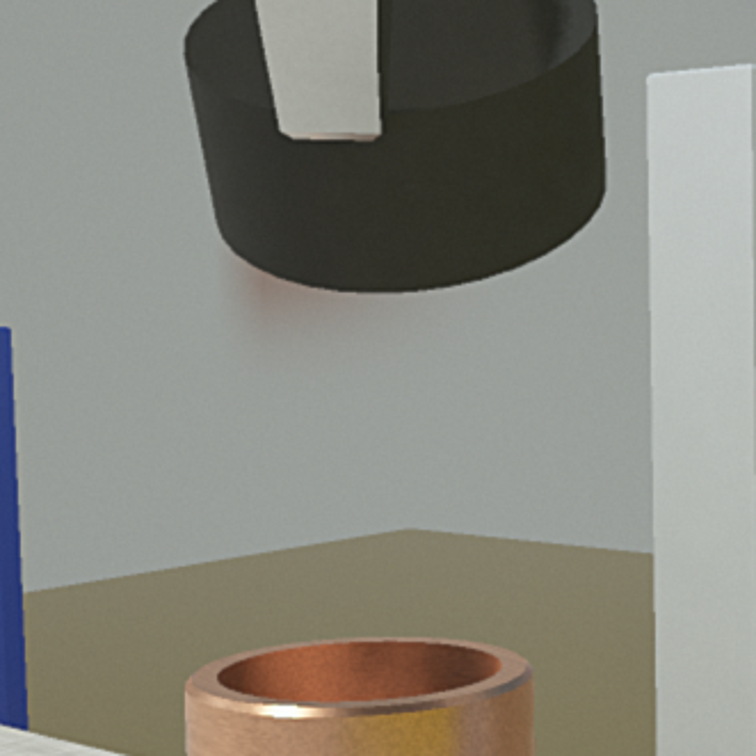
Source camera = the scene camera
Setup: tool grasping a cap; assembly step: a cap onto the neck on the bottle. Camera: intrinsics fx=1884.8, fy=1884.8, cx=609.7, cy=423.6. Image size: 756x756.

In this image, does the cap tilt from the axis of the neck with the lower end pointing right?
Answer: Yes

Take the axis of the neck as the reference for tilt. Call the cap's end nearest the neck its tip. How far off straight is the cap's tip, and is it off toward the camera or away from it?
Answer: 30°, away from the camera

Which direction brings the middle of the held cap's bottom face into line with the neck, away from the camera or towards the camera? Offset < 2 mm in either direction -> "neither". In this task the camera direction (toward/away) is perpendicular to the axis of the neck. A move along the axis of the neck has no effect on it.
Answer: Away

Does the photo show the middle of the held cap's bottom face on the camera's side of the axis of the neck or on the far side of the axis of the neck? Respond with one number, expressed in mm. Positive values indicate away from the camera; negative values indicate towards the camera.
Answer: -4

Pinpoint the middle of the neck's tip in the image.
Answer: (360, 669)

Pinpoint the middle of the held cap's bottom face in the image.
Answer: (412, 192)

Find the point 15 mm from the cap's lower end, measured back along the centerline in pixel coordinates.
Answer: (397, 73)

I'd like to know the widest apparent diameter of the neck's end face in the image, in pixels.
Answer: 334

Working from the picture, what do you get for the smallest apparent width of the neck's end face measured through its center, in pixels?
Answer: 70

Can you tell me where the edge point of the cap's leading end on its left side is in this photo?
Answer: (216, 211)

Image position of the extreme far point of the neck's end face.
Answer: (362, 637)

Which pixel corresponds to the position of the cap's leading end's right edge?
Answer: (605, 173)

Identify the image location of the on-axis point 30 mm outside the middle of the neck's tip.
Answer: (353, 419)

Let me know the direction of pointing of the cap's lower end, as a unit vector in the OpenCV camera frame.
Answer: [0.05, 0.81, 0.58]

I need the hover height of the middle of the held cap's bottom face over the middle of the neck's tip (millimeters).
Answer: 56

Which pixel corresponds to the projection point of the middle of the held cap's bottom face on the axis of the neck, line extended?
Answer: (347, 194)

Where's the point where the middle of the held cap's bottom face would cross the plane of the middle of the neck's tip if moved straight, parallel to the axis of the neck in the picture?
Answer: (424, 673)
